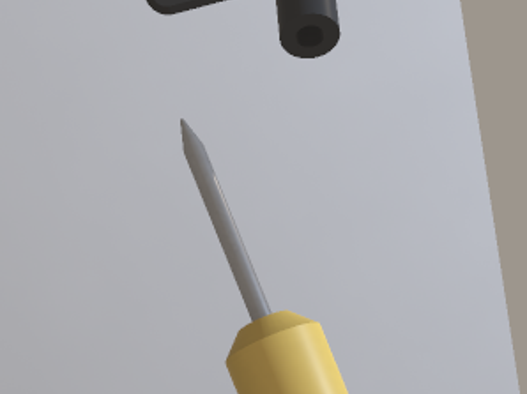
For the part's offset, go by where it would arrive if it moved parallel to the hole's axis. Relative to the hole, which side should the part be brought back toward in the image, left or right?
Right
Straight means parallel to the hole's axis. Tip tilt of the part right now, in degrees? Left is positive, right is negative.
+17°
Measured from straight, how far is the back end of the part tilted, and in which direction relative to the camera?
24°, away from the camera
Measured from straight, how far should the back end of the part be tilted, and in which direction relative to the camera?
24°, toward the camera
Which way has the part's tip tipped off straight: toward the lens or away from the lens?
Toward the lens, by 24°.
